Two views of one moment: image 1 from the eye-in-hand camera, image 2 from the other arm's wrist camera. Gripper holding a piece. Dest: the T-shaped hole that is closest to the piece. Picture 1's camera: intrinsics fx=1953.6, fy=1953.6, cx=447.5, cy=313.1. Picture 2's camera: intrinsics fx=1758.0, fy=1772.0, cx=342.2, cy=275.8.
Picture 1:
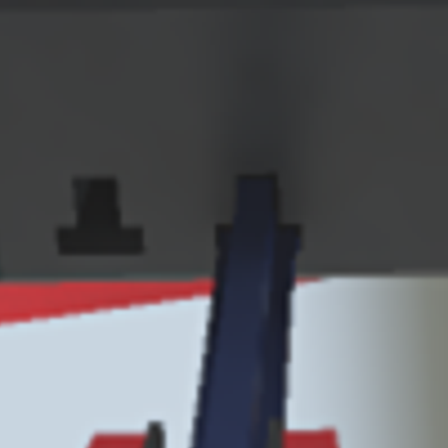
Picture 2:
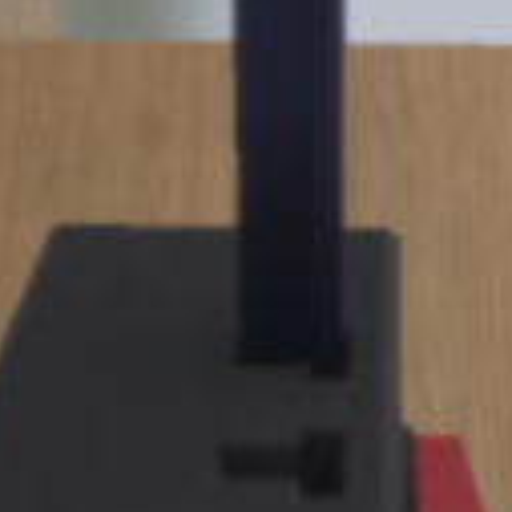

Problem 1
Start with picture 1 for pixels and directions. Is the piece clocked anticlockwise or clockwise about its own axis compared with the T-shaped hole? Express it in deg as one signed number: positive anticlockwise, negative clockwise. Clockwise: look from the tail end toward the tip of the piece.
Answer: 0.0
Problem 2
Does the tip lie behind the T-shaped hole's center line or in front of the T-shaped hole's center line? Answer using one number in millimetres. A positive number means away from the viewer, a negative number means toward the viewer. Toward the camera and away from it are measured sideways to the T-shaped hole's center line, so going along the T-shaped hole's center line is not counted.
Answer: 0.0
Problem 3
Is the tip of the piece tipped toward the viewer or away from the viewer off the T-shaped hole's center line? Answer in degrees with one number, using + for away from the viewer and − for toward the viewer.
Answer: 0.0
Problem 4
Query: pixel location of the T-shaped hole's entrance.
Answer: (257, 213)
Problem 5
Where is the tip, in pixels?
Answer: (257, 214)
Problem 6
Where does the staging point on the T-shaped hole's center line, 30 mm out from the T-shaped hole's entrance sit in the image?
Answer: (240, 378)
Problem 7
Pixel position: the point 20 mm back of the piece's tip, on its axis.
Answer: (246, 318)
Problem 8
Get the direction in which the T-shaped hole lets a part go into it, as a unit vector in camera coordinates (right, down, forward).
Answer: [-0.04, -0.48, 0.88]
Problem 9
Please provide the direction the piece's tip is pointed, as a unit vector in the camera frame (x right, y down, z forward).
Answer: [-0.04, -0.48, 0.88]
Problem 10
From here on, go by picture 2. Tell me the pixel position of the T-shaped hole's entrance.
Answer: (292, 351)
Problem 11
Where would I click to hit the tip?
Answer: (292, 349)
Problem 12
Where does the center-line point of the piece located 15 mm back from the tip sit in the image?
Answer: (290, 145)
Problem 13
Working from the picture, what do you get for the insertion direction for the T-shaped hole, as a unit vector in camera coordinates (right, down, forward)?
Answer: [0.00, 0.90, 0.43]
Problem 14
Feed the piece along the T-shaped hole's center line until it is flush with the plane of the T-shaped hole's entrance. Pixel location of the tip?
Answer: (292, 351)
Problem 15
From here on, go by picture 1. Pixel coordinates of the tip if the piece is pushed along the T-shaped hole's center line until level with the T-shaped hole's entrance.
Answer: (257, 213)
